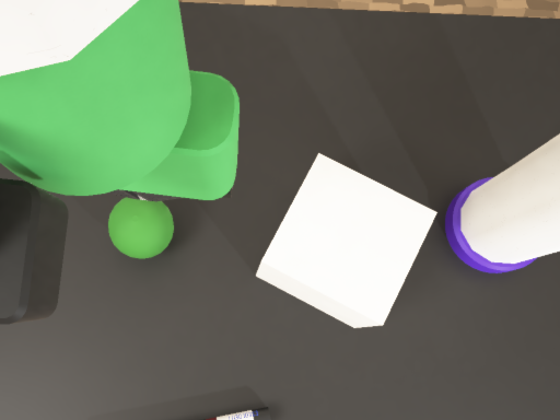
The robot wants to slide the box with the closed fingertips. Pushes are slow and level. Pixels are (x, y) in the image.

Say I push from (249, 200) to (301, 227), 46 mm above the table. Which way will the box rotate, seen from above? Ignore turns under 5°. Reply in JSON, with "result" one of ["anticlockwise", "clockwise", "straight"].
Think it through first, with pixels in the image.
In the image, it goes mostly right.
The center of mass is at (337, 247).
The push's line passes through the center of mass.
Pushing right, through the center of mass, slides it with almost no turn.
Answer: {"result": "straight"}
